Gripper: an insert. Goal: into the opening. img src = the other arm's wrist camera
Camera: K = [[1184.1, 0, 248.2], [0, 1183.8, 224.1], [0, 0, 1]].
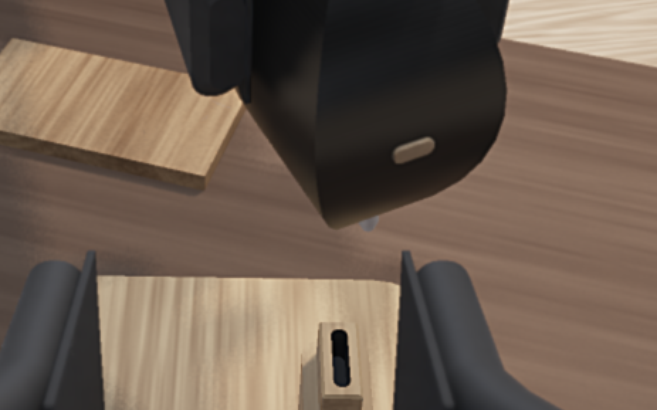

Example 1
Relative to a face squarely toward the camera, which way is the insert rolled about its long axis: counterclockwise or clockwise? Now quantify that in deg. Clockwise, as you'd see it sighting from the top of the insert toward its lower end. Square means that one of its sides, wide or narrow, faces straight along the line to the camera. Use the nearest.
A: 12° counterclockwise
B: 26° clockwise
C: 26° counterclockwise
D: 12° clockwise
C
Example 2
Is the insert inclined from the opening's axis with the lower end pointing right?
Yes
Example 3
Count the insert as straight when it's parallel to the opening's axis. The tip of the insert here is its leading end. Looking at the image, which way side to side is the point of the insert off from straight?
Right
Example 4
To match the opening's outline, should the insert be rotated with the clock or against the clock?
with
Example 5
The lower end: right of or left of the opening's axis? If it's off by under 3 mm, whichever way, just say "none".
none
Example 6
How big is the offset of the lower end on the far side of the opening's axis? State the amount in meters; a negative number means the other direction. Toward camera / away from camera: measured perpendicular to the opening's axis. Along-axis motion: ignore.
0.000
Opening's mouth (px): [340, 357]
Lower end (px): [356, 211]
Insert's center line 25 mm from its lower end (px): [354, 34]
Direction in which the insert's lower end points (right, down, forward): [0.07, 0.72, 0.69]
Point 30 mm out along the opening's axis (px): [358, 191]
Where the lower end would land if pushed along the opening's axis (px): [340, 357]
